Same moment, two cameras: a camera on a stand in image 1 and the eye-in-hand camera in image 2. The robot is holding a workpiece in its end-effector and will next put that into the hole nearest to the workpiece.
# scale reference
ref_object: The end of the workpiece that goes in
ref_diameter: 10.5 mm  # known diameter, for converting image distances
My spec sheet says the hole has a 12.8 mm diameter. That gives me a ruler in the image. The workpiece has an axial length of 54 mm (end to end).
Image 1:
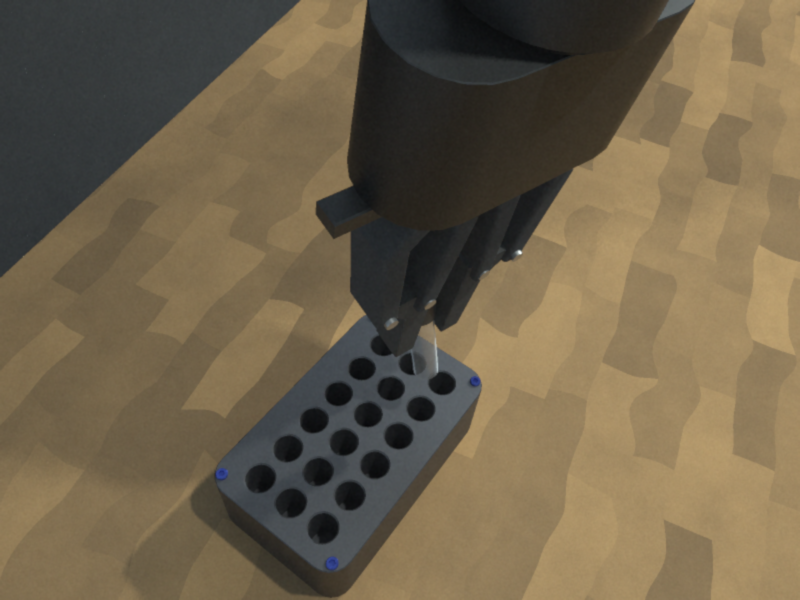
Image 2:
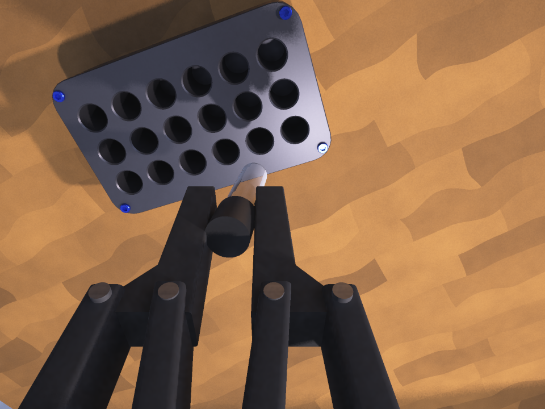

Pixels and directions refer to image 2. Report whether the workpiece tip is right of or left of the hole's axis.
Left
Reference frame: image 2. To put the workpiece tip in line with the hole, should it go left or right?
Right
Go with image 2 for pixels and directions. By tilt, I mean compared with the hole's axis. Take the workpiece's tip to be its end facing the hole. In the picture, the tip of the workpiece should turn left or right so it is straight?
left
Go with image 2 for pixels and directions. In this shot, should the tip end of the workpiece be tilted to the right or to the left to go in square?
It should be tilted to the left.
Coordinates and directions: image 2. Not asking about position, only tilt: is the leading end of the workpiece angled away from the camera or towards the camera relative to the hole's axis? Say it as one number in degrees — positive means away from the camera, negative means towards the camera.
6
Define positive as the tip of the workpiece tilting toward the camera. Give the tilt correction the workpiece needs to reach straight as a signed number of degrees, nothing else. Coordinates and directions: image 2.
6
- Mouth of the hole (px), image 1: (420, 408)
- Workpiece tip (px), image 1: (426, 370)
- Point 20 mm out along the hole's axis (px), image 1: (424, 386)
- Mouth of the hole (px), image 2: (259, 141)
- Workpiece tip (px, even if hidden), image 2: (254, 174)
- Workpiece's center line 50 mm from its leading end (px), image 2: (230, 230)
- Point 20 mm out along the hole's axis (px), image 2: (258, 157)
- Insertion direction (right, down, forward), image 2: [0.00, -0.49, 0.87]
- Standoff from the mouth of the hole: 36.7 mm
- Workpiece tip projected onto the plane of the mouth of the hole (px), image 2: (256, 142)
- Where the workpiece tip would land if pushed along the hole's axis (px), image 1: (419, 411)
